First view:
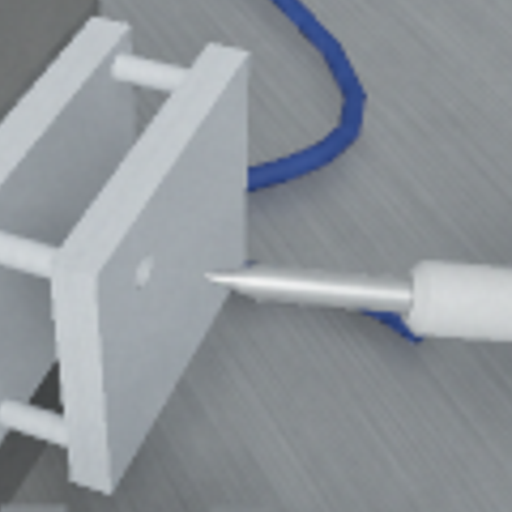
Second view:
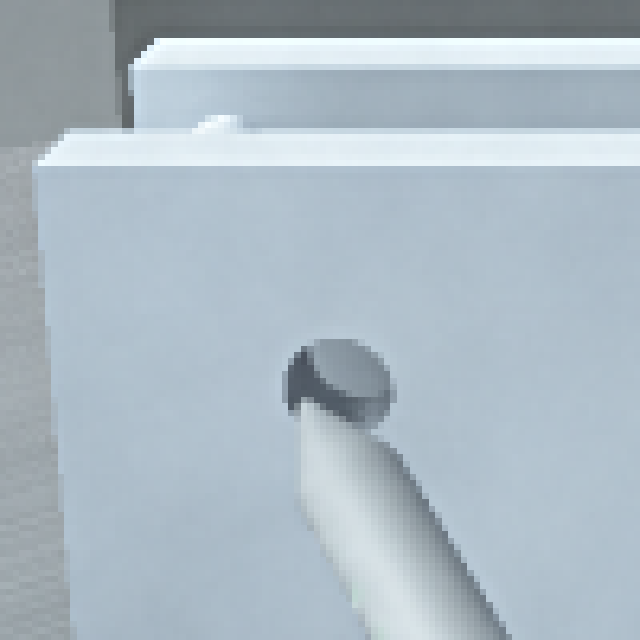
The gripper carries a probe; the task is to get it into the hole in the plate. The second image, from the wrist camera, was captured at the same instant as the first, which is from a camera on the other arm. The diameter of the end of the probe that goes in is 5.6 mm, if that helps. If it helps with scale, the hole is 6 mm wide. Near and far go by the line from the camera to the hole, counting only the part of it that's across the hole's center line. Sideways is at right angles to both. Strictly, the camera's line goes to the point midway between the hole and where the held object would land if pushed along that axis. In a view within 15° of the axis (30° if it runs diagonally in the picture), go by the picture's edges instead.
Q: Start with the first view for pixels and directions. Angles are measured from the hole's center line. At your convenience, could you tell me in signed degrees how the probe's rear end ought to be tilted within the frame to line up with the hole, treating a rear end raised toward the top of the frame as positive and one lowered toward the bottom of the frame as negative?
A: -10°
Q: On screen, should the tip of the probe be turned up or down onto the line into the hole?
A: up
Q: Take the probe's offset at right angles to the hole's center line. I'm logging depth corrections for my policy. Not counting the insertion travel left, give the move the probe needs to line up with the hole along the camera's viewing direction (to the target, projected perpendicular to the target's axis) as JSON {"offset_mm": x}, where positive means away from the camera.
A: {"offset_mm": 1.7}
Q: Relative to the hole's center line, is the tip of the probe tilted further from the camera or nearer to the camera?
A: nearer
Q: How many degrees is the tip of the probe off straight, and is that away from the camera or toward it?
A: 26°, toward the camera
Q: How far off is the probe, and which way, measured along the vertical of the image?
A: 2.0 mm toward the top
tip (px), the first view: (204, 276)
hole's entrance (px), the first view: (143, 272)
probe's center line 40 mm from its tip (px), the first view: (453, 299)
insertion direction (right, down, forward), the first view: [-0.91, -0.23, 0.35]
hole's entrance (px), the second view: (338, 389)
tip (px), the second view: (306, 406)
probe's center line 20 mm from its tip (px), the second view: (421, 606)
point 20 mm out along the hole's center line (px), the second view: (267, 521)
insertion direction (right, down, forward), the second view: [0.00, -0.30, 0.95]
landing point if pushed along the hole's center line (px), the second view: (341, 345)
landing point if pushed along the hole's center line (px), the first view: (143, 259)
